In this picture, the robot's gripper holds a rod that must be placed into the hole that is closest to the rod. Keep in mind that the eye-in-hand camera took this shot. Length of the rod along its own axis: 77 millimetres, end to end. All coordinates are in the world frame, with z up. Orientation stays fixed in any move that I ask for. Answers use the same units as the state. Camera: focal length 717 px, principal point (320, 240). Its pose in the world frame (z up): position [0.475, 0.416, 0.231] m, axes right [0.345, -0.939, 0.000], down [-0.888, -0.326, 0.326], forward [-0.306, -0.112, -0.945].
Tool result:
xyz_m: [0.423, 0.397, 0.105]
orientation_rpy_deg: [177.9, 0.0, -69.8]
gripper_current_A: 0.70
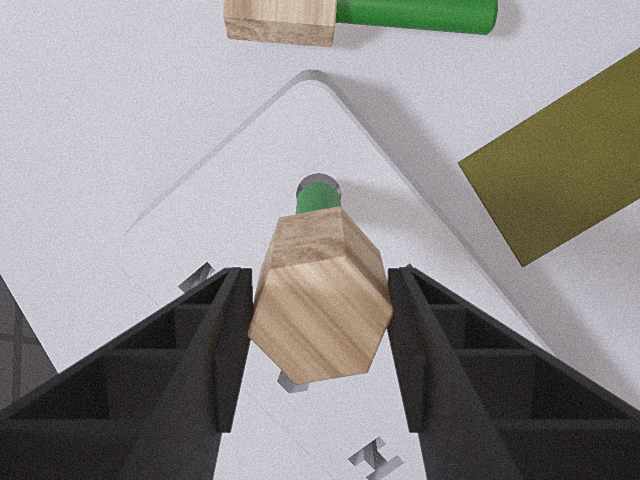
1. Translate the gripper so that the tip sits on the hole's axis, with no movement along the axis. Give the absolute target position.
[0.423, 0.397, 0.105]
